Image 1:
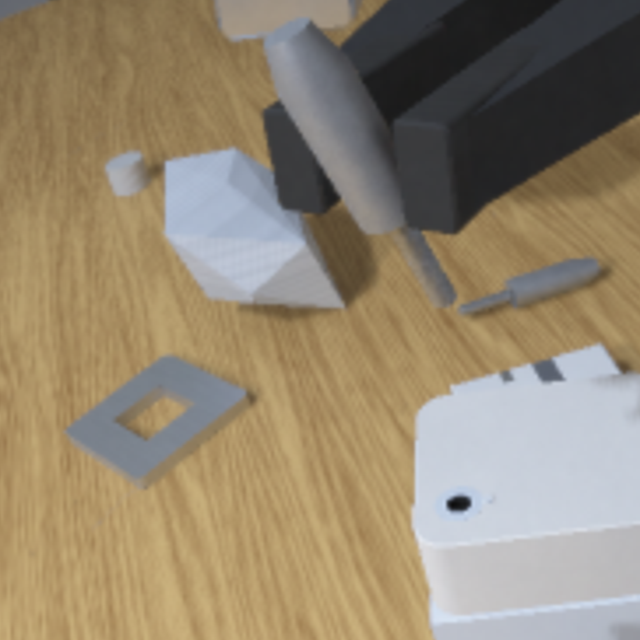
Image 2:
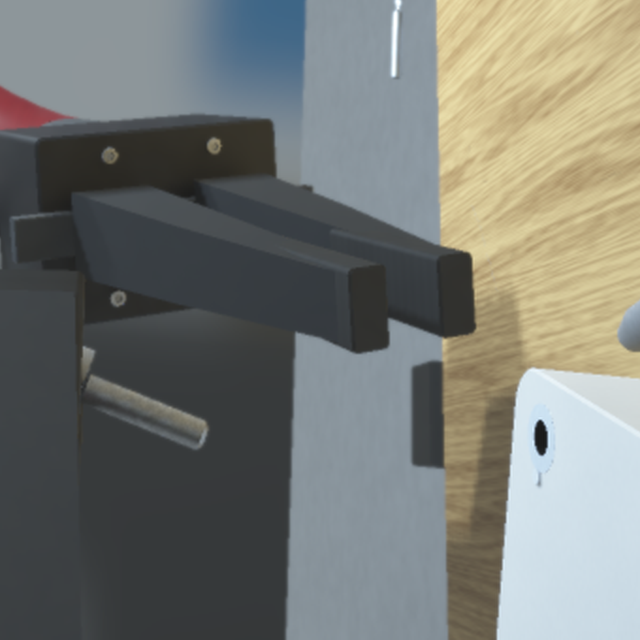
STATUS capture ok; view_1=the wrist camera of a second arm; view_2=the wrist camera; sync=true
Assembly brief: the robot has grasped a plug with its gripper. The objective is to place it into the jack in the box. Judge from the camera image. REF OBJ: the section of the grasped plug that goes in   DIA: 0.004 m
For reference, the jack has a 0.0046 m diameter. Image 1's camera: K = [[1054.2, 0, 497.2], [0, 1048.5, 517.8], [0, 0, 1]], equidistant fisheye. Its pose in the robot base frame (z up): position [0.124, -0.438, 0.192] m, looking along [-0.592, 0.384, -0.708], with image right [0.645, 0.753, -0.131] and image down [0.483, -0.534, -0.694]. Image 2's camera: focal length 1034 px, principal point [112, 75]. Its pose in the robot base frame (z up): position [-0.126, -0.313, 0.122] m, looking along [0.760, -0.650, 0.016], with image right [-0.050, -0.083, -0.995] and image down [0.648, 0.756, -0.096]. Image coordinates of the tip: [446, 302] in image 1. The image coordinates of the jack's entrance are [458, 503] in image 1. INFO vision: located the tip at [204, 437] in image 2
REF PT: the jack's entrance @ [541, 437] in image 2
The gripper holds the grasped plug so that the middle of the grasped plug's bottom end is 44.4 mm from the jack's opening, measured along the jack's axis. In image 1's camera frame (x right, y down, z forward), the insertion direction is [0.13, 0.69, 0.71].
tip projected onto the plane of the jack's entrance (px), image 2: [530, 470]
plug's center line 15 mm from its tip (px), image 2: [102, 395]
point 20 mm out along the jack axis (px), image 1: [439, 419]
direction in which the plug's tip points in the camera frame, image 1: [0.38, 0.58, 0.72]
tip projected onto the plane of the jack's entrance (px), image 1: [487, 510]
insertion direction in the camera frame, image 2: [1.00, 0.10, -0.02]
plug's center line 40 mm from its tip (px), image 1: [317, 84]
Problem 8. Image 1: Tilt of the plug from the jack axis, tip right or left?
right
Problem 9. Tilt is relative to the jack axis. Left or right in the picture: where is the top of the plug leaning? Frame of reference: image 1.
Left
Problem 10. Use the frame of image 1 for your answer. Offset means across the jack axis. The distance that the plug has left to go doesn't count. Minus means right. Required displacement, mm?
5 mm
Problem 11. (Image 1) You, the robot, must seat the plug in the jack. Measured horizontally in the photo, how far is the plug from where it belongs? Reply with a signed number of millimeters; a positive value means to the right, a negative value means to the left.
+5 mm
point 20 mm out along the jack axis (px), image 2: [391, 422]
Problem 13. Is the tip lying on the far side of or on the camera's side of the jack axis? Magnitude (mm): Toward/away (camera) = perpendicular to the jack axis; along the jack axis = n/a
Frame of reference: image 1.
camera's side, 3 mm
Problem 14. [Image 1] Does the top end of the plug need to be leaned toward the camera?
No
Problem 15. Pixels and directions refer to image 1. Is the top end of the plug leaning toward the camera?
Yes
